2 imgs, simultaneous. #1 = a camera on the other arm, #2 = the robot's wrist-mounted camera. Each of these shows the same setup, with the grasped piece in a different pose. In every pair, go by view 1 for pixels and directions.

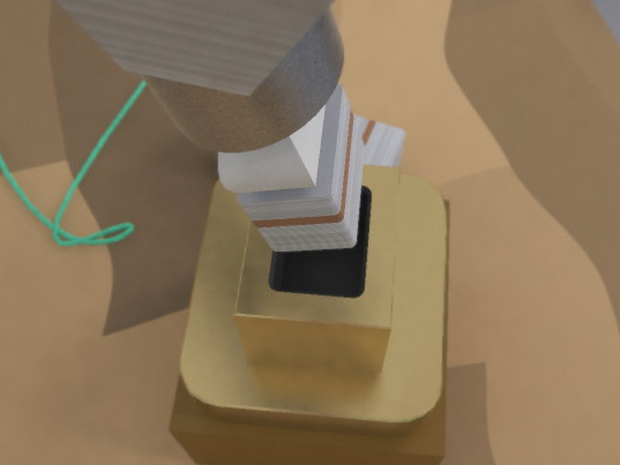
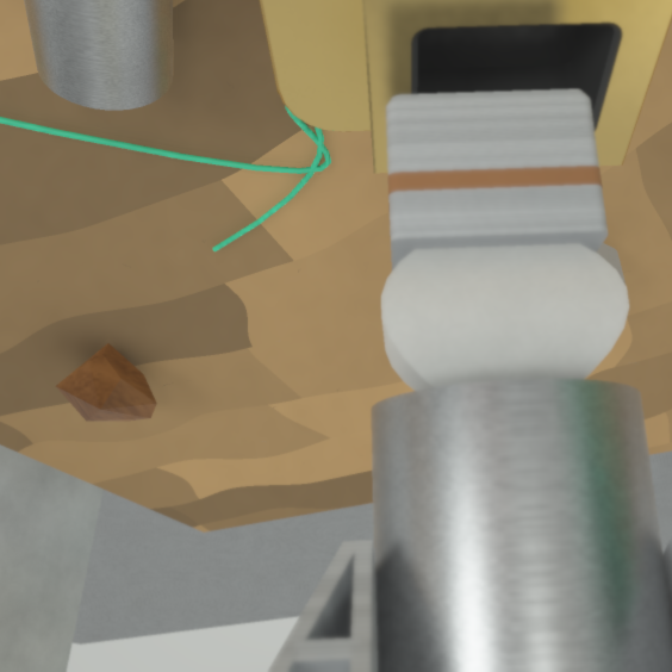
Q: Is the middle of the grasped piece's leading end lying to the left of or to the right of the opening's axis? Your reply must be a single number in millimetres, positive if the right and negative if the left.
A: 0
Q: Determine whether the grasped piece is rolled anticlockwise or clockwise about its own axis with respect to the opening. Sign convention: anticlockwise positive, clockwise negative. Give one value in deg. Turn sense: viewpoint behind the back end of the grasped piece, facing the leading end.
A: 0
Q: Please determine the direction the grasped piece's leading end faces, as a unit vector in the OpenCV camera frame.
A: [0.27, 0.45, 0.85]
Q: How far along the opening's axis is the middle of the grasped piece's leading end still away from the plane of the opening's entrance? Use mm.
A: 8 mm

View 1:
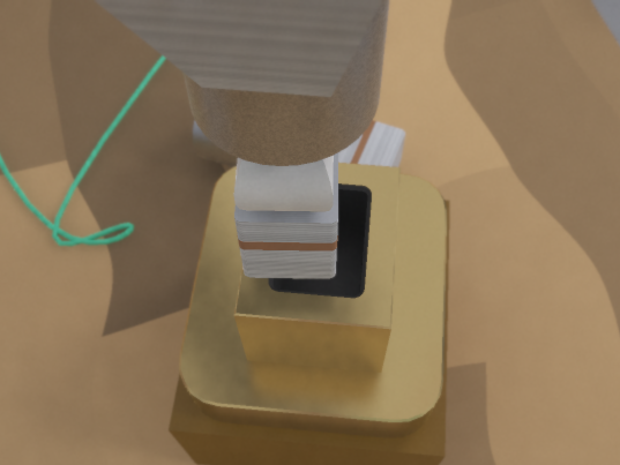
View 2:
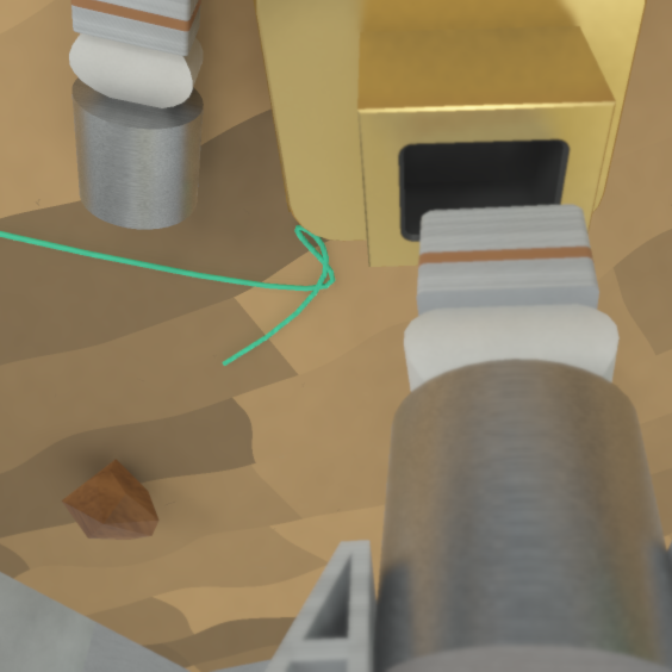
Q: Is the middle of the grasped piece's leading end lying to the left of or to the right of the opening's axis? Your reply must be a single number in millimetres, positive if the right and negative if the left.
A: -7
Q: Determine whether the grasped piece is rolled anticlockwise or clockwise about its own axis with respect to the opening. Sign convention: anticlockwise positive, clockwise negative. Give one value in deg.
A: 5
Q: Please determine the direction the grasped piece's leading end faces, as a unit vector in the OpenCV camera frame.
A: [-0.01, 0.52, 0.86]
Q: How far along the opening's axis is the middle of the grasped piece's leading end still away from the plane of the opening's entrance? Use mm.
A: 9 mm

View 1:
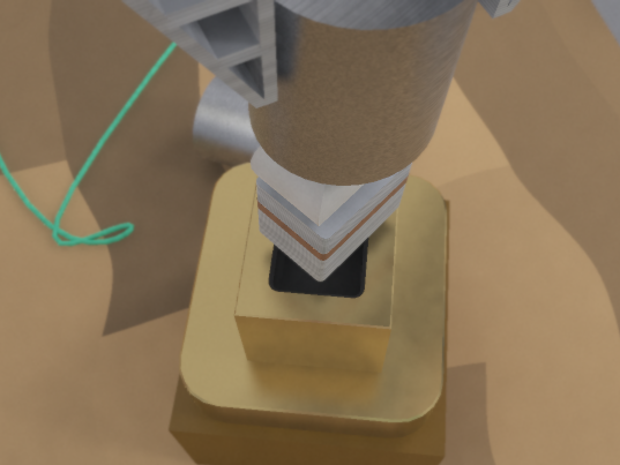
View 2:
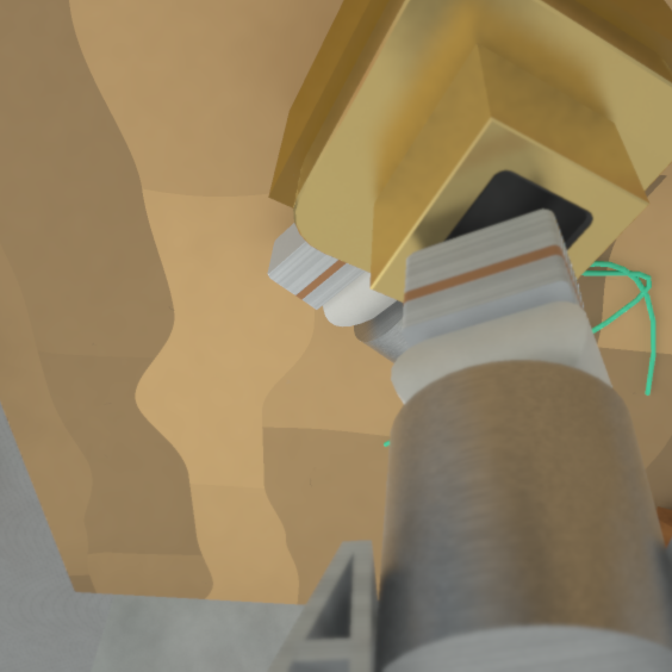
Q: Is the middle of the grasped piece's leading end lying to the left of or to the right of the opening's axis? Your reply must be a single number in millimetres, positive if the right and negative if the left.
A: 2
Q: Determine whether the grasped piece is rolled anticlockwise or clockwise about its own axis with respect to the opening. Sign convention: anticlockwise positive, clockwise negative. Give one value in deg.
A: -37
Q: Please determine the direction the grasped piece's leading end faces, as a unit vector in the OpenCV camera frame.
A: [-0.06, 0.42, 0.91]
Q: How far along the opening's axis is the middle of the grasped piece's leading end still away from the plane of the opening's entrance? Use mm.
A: 5 mm

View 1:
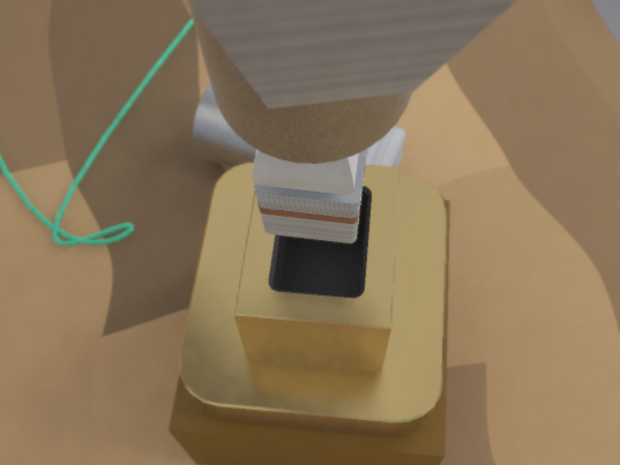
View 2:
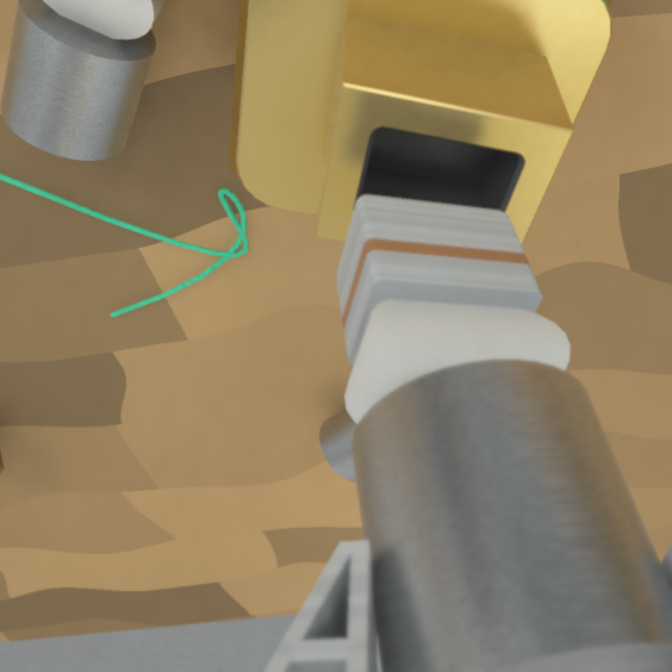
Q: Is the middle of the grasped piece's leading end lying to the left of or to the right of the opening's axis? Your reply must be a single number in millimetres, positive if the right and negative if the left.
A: -1
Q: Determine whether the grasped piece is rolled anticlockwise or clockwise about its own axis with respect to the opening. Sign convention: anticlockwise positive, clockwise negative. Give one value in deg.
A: -2
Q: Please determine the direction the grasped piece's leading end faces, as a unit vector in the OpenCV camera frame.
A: [0.00, 0.31, 0.95]
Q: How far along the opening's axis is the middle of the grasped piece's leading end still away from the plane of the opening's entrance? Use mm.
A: 17 mm
